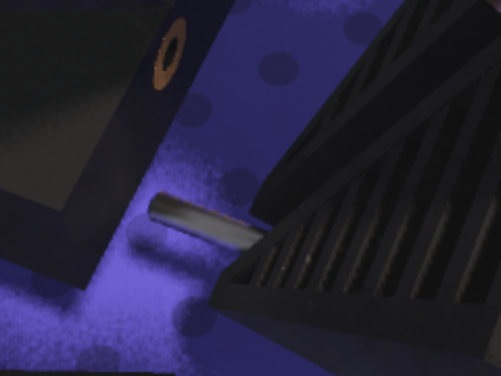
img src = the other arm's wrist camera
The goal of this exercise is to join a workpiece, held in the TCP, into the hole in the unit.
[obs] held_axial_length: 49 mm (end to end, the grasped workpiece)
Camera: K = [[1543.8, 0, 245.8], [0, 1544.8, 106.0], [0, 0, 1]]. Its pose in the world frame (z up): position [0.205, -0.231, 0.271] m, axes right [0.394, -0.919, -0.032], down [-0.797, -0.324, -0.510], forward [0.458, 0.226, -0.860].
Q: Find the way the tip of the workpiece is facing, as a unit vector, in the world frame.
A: [0.02, 1.00, -0.03]
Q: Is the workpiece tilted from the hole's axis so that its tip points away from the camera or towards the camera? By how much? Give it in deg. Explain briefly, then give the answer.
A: If it were straight, the workpiece would be seen about 75° from end-on
It's seen about 73° from end-on
Its back end leans 75 - 73 = 2° towards the camera, so its tip points away from the camera
Answer: 2° away
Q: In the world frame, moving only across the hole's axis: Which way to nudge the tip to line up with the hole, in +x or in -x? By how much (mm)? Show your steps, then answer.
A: Move down in the image ≈ -18.1 mm, along [-0.90, 0.00, -0.44]
Move away from the camera ≈ -9.2 mm, along [0.44, 0.00, -0.90]
x: -18.1 × -0.9 + -9.2 × 0.44 = 12.2 mm
Answer: 12.2 mm +x
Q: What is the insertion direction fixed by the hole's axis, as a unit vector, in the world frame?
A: [0.00, 1.00, 0.00]
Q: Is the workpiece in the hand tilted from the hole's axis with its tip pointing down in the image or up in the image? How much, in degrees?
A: 0°
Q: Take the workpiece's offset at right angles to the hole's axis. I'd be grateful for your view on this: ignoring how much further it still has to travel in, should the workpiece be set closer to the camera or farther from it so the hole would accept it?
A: closer
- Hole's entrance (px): (169, 53)
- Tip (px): (152, 204)
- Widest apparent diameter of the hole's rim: 37 px
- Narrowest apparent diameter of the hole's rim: 10 px
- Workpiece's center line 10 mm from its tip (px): (224, 231)
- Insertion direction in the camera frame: [-0.92, -0.32, 0.23]
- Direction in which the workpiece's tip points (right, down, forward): [-0.91, -0.33, 0.26]
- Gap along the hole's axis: 1.8 mm
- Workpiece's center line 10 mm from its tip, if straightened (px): (225, 231)
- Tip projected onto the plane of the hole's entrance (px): (139, 199)
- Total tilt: 2°
